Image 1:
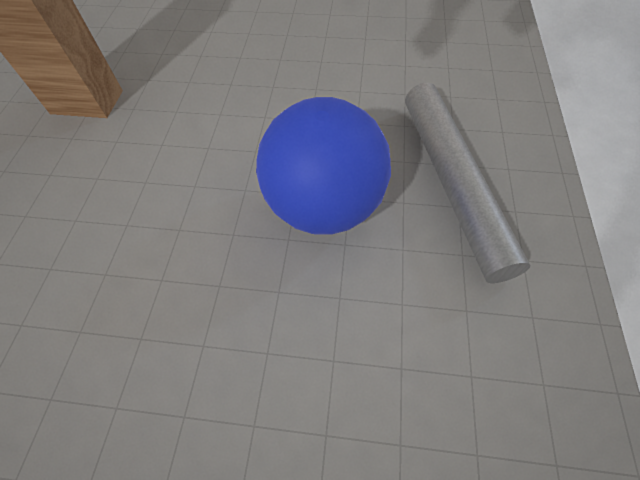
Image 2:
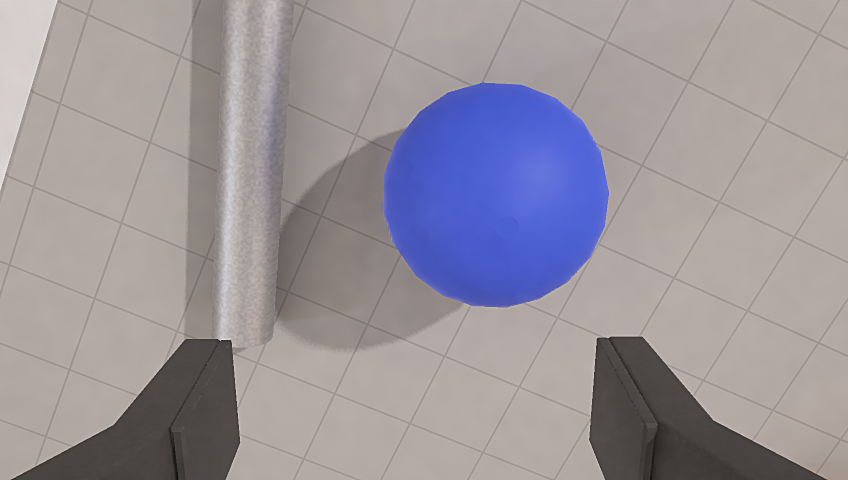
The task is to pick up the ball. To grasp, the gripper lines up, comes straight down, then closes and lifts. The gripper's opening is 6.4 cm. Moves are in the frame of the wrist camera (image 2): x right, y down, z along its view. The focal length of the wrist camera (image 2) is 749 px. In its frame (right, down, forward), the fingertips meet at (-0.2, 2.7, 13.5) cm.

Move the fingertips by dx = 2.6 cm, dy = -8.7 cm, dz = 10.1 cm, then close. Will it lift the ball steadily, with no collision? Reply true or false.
false

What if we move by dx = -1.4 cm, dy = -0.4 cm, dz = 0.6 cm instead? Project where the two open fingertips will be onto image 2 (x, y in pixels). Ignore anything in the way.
(168, 363) and (508, 361)

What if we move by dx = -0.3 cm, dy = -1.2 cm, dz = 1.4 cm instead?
(240, 316) and (563, 314)

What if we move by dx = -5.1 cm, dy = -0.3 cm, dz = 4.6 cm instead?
(74, 341) and (340, 339)

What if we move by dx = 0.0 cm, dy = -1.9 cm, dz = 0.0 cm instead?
(236, 284) and (592, 282)

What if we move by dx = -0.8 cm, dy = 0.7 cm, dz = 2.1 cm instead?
(225, 402) and (533, 400)

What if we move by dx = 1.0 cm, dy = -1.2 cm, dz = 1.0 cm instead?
(303, 317) and (634, 315)

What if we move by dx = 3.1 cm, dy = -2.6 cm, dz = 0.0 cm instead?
(407, 247) and (762, 245)
